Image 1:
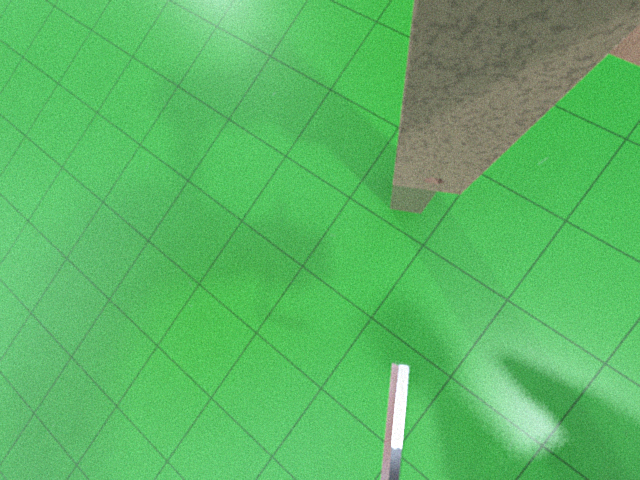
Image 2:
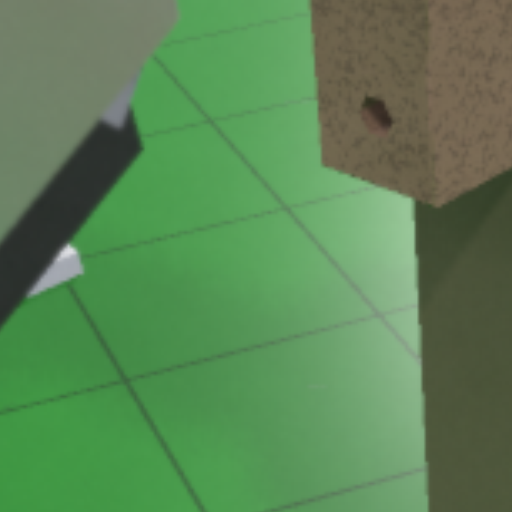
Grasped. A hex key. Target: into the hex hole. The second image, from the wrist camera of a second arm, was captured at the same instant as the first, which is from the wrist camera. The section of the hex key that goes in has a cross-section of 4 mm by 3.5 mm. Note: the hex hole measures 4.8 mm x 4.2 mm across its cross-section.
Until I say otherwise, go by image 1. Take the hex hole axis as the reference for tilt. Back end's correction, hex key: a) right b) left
b
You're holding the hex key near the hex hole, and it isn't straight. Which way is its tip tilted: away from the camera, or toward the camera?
away
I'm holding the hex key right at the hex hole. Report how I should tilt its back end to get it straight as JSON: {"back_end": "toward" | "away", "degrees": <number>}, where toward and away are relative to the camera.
{"back_end": "away", "degrees": 5}
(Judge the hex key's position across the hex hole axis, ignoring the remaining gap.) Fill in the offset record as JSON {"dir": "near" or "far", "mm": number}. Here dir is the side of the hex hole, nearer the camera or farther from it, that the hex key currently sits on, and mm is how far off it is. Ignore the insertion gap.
{"dir": "near", "mm": 0.9}
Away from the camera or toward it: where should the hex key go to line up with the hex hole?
Away from it
